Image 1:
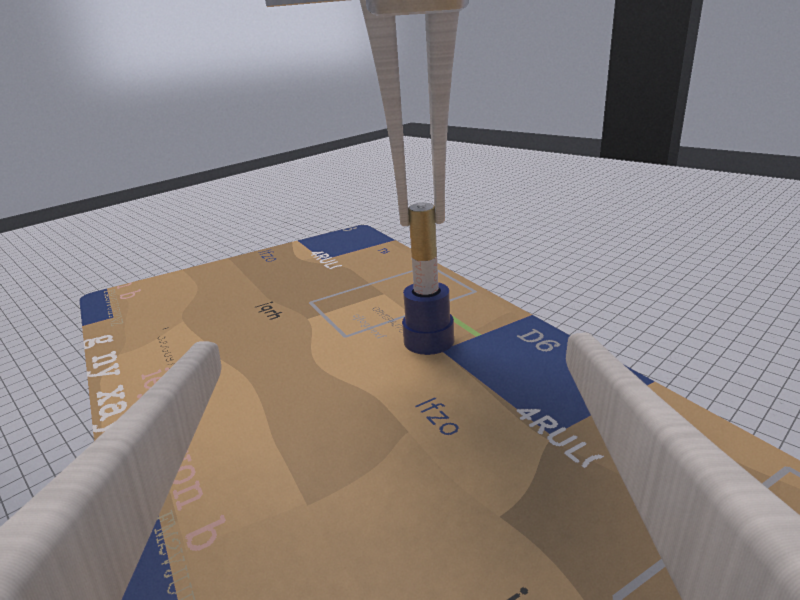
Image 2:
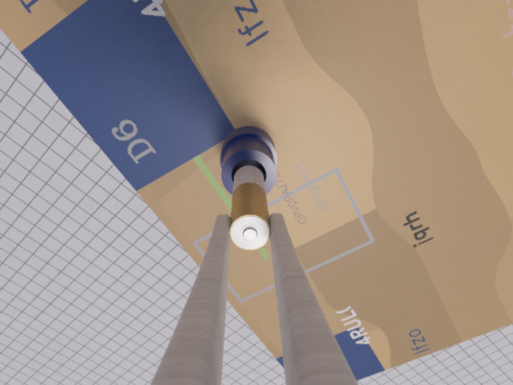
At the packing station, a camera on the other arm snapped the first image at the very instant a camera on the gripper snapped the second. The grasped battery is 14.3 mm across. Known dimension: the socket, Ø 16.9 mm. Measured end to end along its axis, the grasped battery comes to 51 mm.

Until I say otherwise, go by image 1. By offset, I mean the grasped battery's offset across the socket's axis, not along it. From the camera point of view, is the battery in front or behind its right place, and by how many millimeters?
Behind, 1.6 mm

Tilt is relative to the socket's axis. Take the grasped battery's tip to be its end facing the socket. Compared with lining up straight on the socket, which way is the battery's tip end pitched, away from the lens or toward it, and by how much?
Away from the lens, 3°

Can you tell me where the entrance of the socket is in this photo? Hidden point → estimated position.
[426, 291]

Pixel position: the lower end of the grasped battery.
[426, 289]

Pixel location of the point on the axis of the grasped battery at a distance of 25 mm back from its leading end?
[423, 249]

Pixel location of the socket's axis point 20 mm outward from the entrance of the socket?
[424, 258]

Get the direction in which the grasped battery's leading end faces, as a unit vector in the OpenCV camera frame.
[0.07, 0.87, 0.50]

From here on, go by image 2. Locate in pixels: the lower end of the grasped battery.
[248, 179]

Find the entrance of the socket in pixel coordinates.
[248, 175]

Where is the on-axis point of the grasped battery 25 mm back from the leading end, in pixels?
[249, 201]

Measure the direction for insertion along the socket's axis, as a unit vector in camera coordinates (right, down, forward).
[-0.02, -0.44, 0.90]

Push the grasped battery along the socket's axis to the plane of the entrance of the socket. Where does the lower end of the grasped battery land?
[248, 179]

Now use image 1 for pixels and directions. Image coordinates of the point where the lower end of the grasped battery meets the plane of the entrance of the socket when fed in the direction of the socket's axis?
[426, 289]
